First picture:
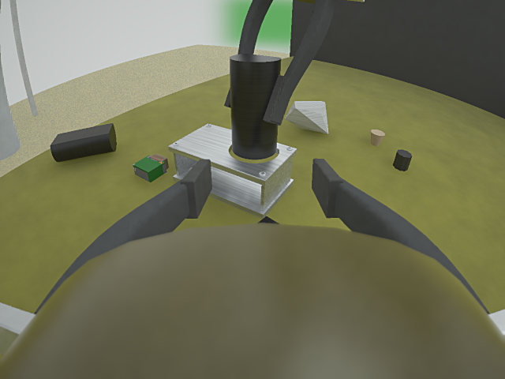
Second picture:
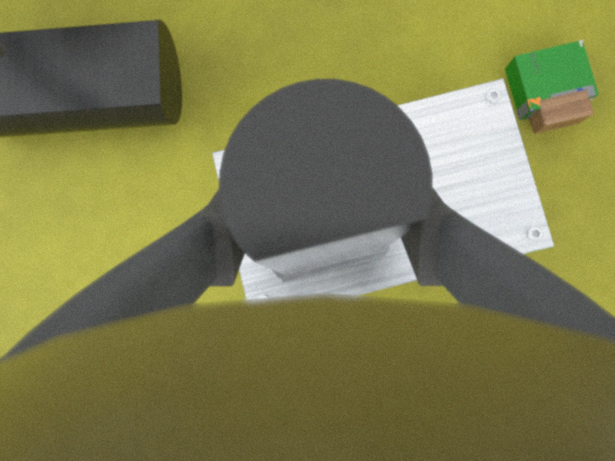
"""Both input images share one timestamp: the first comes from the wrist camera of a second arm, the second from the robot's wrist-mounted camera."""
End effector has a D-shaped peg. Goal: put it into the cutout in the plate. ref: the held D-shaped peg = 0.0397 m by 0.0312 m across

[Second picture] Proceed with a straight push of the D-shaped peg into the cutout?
Yes. It's lined up and straight, so guide it straight in.
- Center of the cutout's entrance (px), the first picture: x=254, y=150
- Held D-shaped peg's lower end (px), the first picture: x=254, y=148
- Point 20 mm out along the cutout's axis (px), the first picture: x=254, y=129
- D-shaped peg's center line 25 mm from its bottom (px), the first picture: x=254, y=122
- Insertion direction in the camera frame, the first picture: [-0.02, 0.80, 0.60]
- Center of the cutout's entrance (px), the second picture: x=324, y=229
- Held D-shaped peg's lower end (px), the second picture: x=325, y=230
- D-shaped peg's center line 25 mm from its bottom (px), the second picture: x=325, y=220
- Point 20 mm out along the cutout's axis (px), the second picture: x=323, y=221
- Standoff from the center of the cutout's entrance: 1.3 mm
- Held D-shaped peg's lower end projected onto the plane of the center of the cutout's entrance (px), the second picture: x=325, y=231
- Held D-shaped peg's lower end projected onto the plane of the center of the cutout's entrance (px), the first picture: x=254, y=149
